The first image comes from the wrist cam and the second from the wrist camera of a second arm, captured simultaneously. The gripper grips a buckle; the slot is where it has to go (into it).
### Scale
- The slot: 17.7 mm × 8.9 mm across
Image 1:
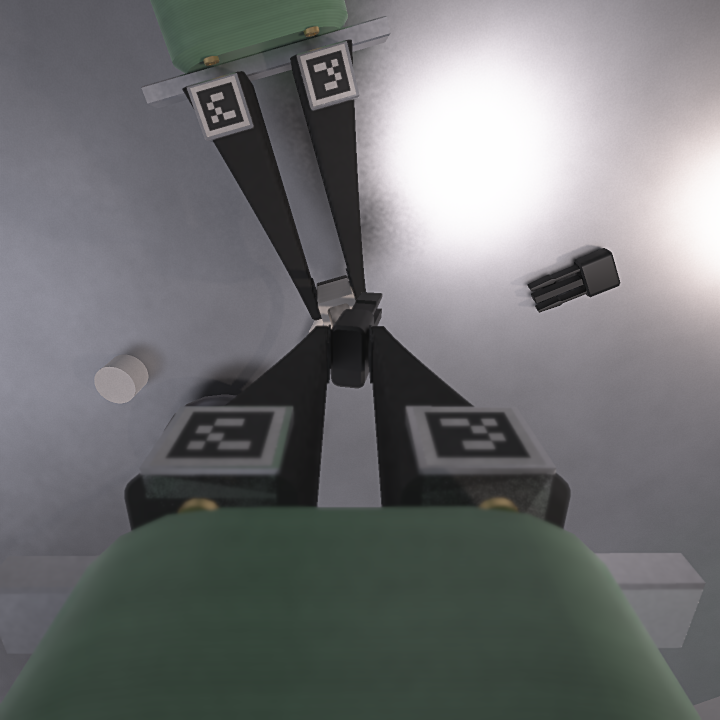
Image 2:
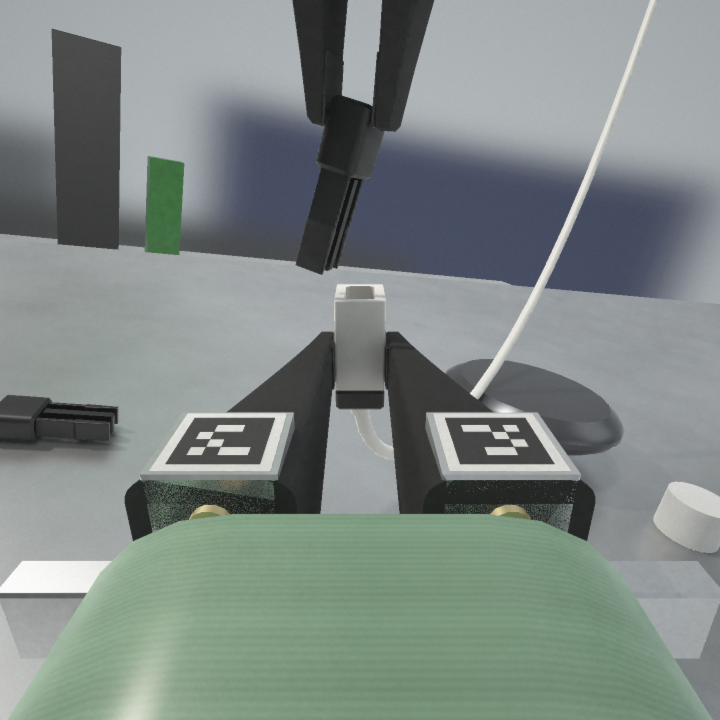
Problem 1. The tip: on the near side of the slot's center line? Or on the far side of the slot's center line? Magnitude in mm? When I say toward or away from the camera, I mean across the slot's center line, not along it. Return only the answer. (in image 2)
5 mm to the near side
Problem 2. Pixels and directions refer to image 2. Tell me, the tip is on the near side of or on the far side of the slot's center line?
near side
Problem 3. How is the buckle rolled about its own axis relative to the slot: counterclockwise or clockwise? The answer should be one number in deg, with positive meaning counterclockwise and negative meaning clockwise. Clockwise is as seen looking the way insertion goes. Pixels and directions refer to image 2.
-15
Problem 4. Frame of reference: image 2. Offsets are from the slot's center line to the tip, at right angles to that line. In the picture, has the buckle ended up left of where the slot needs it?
Yes
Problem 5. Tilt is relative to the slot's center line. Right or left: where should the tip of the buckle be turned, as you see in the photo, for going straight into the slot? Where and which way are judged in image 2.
right
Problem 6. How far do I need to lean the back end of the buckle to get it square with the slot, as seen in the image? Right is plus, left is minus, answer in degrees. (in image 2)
-17°
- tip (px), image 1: (371, 311)
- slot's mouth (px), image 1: (343, 326)
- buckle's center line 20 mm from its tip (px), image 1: (361, 331)
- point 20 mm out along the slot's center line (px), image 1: (347, 344)
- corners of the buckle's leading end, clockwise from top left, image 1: (361, 291), (382, 293), (381, 330), (361, 329)
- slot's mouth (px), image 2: (359, 292)
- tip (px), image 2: (317, 266)
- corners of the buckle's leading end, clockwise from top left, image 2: (295, 265), (314, 259), (337, 268), (321, 274)
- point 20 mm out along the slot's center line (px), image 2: (359, 222)
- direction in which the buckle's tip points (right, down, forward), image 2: [-0.30, 0.88, 0.36]
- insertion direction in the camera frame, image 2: [0.00, 0.94, 0.35]
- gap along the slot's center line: 9 mm
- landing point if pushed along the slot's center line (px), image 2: (318, 296)
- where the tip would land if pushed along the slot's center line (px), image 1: (369, 305)
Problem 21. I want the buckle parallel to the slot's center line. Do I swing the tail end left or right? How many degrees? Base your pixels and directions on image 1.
17° right
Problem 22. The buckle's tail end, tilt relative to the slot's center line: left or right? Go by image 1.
left
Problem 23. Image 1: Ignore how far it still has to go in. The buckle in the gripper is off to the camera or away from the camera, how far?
To the camera, 5 mm.
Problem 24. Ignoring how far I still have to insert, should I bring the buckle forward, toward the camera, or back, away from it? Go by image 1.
I should bring it back.
